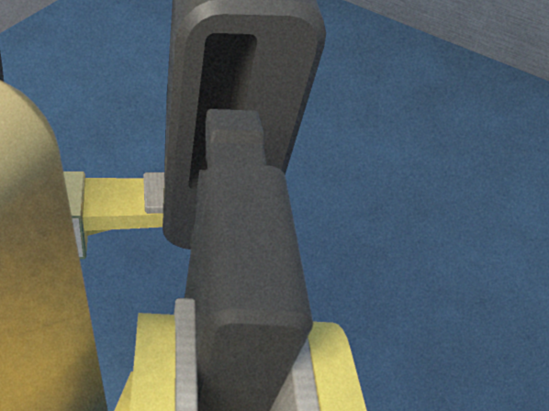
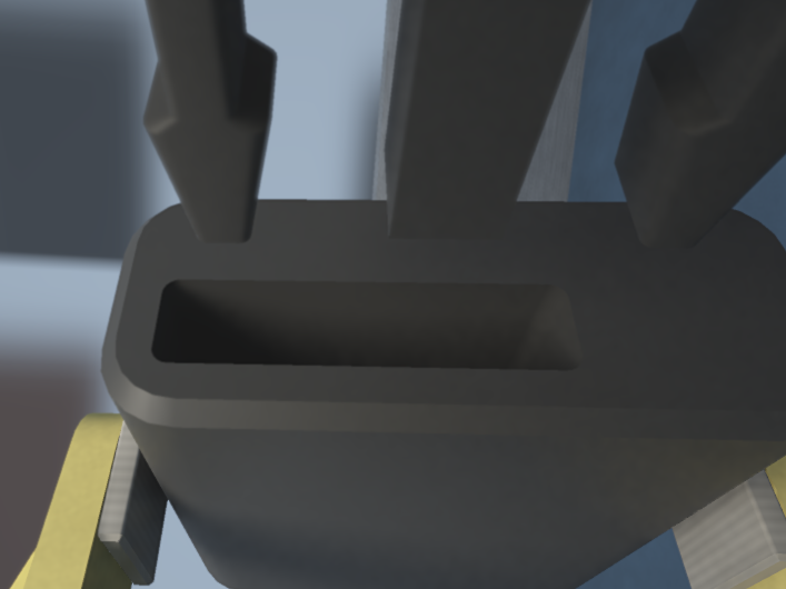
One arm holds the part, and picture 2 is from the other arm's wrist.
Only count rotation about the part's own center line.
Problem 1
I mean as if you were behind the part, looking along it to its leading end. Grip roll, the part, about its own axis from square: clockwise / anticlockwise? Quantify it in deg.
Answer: 0.0°
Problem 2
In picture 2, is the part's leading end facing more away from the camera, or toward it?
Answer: Away
